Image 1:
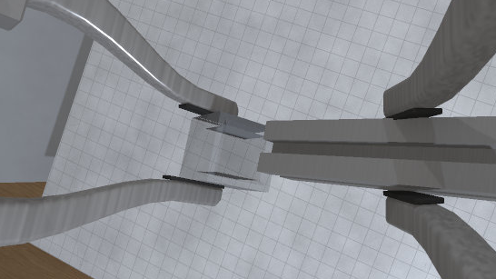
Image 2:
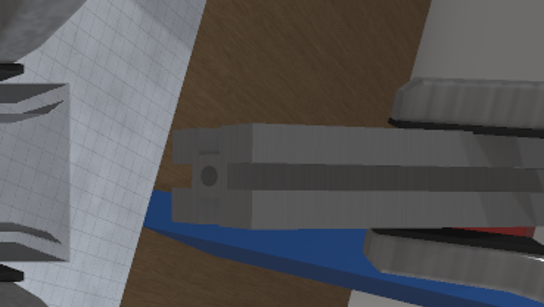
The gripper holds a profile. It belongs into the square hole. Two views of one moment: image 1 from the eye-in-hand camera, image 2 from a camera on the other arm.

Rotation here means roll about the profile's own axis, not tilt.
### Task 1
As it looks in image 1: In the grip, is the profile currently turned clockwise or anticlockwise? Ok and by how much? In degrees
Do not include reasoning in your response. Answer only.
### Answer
clockwise, 13°

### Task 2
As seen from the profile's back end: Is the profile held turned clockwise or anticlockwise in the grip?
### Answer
clockwise

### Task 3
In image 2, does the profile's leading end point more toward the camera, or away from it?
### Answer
toward

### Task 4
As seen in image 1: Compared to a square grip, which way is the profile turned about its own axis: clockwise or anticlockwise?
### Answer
clockwise

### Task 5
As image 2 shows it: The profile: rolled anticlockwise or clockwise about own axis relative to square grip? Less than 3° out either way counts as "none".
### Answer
anticlockwise
